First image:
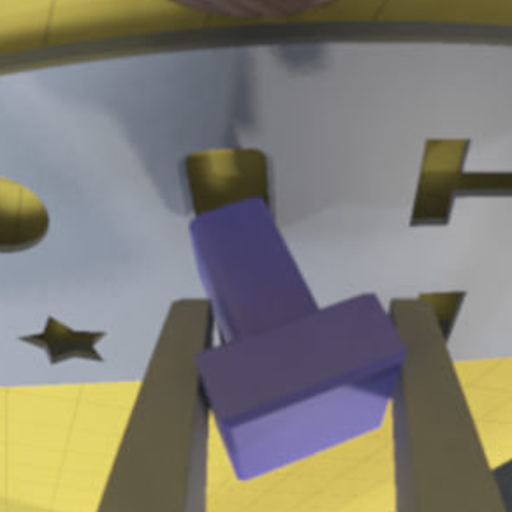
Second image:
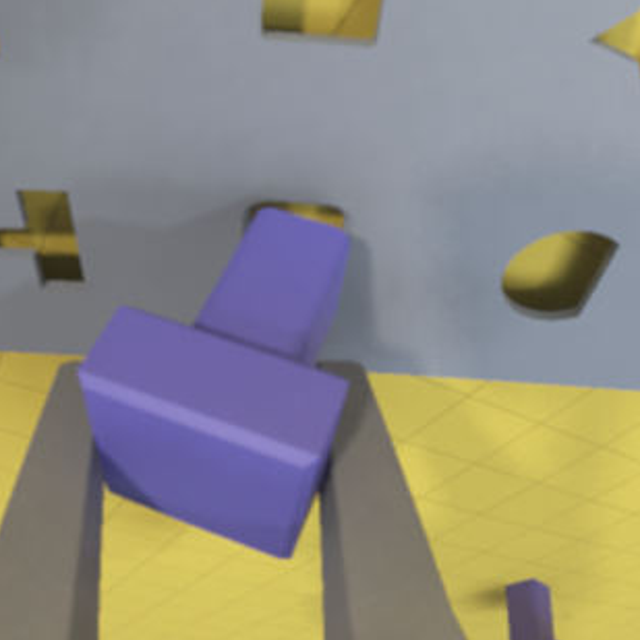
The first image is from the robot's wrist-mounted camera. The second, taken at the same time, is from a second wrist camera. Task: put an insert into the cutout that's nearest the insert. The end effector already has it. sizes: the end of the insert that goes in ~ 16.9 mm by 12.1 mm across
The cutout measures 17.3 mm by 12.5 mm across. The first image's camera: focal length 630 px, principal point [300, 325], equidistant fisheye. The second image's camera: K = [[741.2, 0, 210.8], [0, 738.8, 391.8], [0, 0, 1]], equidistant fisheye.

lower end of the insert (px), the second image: [297, 266]
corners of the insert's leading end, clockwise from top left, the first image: [186, 218], [264, 193], [268, 261], [200, 284]
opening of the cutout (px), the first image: [228, 194]
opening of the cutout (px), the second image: [293, 254]
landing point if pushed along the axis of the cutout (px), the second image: [297, 232]
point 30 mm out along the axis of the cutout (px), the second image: [292, 447]
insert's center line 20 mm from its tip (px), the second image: [239, 384]

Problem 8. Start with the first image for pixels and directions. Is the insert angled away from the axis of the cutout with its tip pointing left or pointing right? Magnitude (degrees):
left, 19°

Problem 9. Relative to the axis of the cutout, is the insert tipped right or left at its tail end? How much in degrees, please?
right, 19°
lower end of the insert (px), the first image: [230, 241]
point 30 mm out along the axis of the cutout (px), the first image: [230, 362]

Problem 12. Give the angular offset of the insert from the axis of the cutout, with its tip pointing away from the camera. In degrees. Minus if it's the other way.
0

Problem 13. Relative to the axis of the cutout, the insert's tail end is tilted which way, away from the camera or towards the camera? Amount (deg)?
0°

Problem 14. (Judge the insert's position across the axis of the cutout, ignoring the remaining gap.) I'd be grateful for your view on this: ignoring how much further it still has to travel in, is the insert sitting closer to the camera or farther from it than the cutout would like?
farther
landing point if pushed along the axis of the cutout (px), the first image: [230, 212]
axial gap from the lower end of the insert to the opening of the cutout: 0.0062 m

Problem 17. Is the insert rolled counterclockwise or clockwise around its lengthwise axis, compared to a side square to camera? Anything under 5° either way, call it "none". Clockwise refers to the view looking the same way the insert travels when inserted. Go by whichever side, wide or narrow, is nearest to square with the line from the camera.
clockwise
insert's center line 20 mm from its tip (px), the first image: [278, 346]
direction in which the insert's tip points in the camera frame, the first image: [-0.39, -0.80, 0.46]
